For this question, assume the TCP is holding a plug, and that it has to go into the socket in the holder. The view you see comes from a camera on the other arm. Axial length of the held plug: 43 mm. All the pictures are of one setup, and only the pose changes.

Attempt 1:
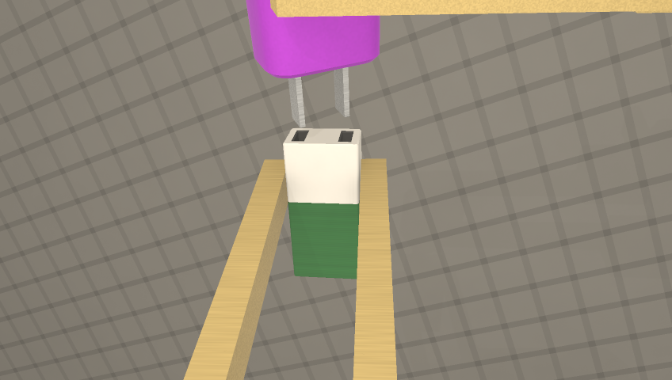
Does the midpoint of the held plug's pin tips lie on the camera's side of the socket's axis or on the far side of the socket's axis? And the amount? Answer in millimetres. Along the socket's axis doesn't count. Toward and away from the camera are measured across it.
0 mm

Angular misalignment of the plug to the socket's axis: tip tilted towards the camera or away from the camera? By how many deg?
8 degrees away

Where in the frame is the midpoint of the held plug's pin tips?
(321, 118)

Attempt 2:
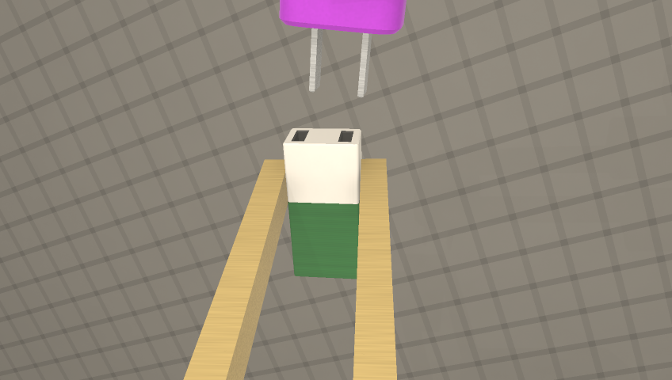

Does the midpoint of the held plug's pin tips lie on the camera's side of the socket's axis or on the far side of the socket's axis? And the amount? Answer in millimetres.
1 mm to the camera's side

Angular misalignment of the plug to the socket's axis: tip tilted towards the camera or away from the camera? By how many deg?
1 degree towards

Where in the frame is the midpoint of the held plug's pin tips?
(338, 92)

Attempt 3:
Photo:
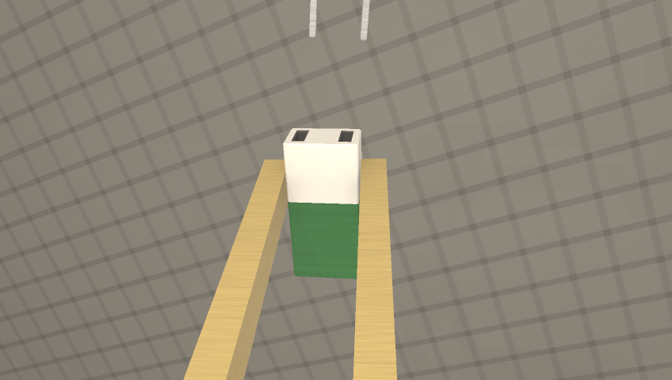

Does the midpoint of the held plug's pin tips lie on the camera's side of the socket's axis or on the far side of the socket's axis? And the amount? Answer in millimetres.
1 mm to the far side

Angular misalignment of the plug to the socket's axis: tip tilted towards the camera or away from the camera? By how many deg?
5 degrees towards

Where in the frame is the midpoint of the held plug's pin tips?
(337, 37)

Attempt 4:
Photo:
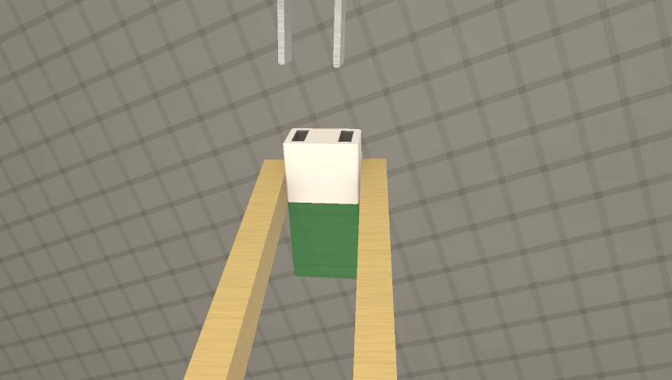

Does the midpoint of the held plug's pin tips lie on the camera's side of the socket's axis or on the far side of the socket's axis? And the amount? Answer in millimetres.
12 mm to the camera's side

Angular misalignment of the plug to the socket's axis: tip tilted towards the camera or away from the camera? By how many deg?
4 degrees towards

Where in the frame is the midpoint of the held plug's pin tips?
(311, 64)

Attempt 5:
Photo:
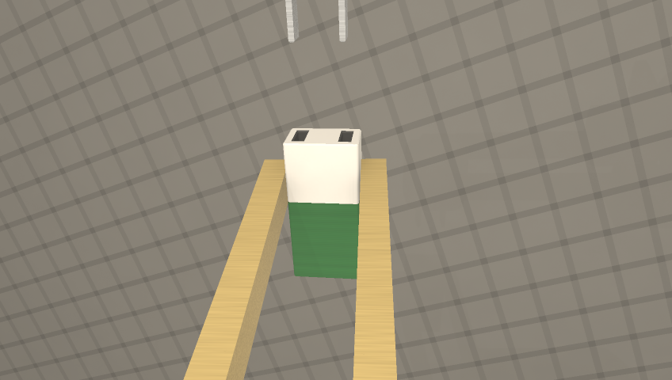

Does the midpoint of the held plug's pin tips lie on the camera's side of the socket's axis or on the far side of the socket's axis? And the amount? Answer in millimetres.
0 mm

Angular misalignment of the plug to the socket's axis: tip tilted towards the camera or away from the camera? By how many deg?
0 degrees

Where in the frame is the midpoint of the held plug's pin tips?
(318, 40)

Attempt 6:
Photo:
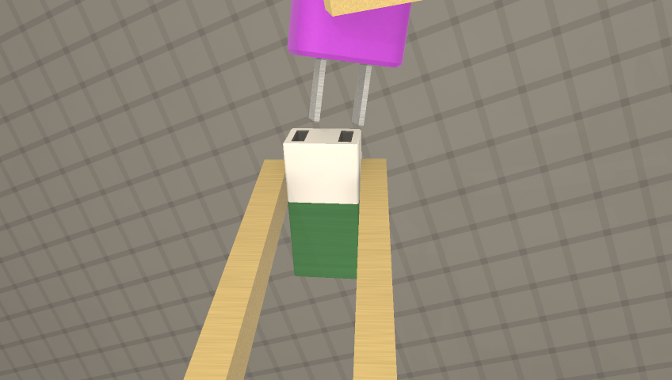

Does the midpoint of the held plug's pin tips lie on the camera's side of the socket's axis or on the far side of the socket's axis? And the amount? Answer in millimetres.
3 mm to the far side

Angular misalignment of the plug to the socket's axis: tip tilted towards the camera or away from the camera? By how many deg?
12 degrees towards

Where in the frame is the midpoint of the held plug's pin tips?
(335, 122)

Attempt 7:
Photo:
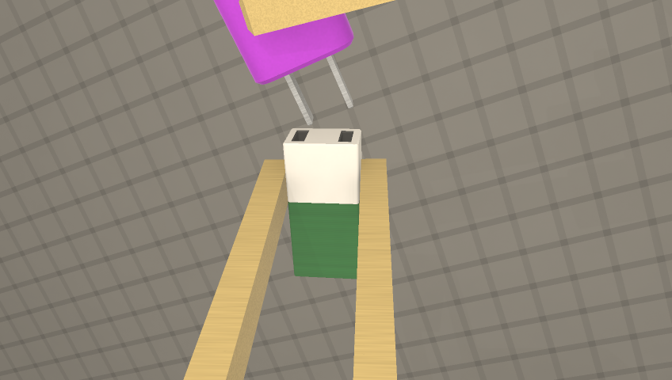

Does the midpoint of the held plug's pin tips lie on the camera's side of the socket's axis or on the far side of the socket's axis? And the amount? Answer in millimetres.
11 mm to the far side

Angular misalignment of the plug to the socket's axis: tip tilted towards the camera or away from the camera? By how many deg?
2 degrees towards

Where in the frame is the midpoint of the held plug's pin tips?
(330, 113)

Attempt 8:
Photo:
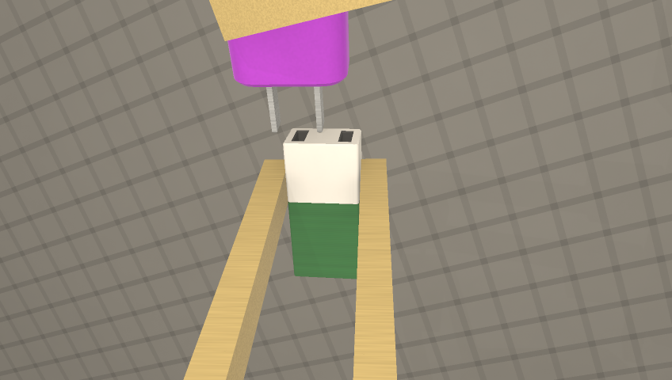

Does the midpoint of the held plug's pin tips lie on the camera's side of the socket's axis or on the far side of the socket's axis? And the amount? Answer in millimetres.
6 mm to the far side

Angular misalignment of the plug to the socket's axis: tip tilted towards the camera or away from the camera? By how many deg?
9 degrees away

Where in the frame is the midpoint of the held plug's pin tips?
(298, 127)
